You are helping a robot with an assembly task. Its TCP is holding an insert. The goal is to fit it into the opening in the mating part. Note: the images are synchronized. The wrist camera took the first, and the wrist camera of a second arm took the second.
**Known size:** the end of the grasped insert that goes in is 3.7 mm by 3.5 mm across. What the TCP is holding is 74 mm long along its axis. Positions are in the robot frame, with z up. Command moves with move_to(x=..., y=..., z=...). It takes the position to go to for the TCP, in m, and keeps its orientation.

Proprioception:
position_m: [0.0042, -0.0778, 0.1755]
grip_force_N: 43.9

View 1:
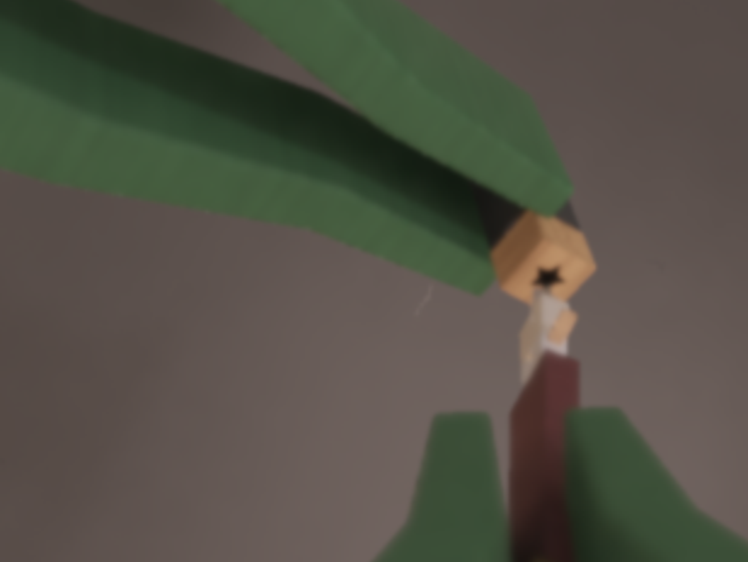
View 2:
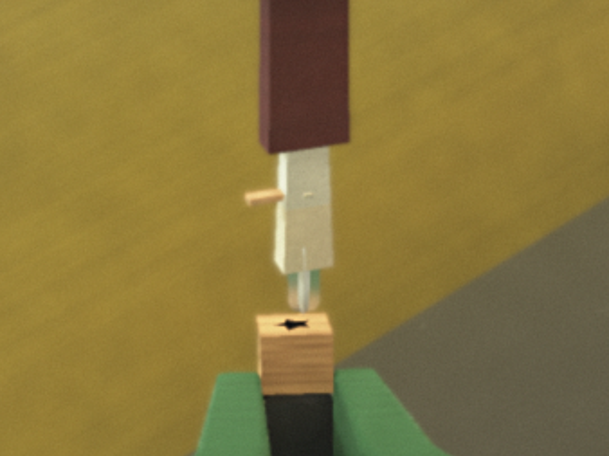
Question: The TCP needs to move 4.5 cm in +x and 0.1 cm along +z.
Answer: move_to(x=0.0492, y=-0.0778, z=0.1765)
